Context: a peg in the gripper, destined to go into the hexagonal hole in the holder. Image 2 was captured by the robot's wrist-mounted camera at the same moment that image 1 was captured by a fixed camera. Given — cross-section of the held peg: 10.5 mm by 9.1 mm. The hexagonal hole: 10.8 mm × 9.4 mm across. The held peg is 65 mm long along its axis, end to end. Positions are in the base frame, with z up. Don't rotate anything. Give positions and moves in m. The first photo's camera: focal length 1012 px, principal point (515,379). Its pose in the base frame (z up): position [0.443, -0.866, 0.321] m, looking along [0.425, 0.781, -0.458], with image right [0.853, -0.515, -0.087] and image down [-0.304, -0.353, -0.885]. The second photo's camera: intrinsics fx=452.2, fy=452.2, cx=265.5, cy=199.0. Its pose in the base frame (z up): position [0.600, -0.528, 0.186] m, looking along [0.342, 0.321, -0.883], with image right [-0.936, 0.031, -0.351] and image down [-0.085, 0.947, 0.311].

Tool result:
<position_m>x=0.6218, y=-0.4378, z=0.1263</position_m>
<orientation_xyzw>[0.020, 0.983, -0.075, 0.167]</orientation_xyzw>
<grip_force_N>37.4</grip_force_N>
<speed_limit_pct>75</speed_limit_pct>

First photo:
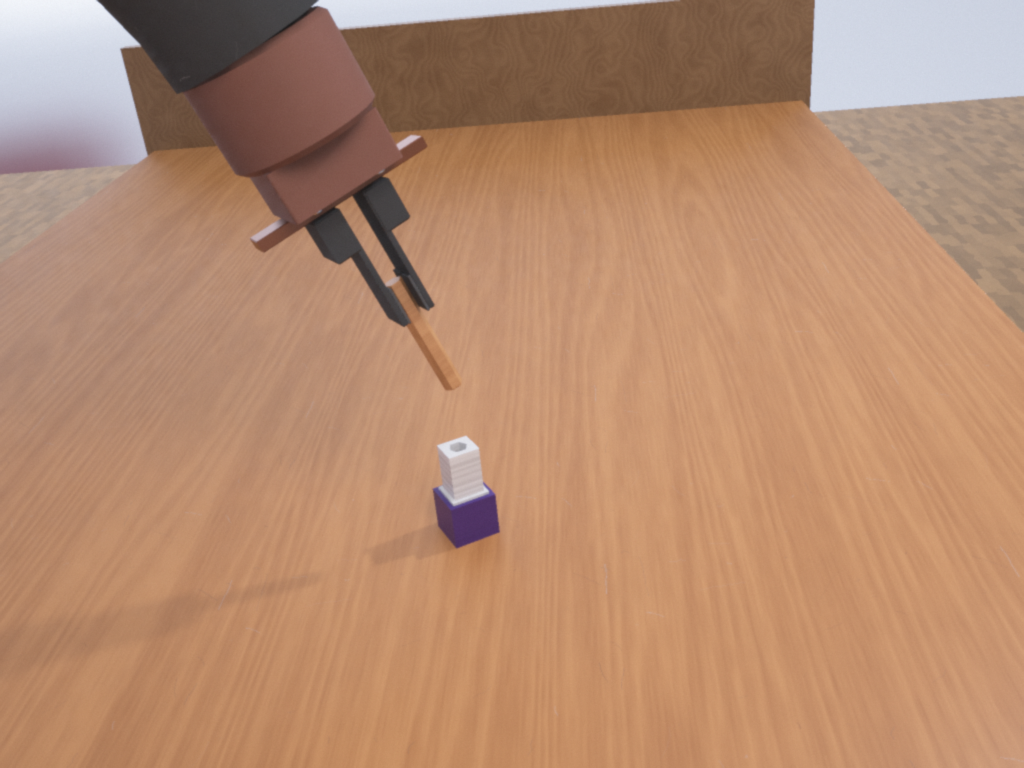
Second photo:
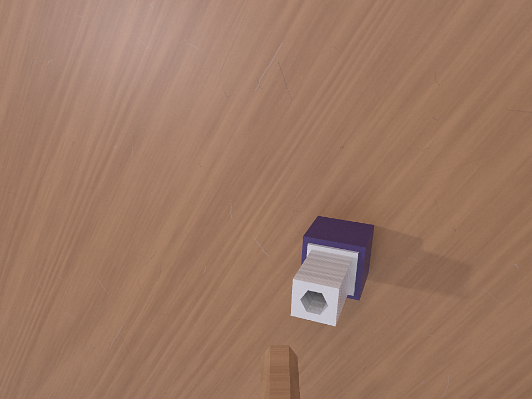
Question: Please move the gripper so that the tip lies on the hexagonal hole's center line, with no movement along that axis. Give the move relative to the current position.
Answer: x=0.0002, y=0.0060, z=0.0000

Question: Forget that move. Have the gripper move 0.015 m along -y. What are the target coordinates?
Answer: x=0.6218, y=-0.4528, z=0.1263

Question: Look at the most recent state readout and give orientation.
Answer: [0.020, 0.983, -0.075, 0.167]
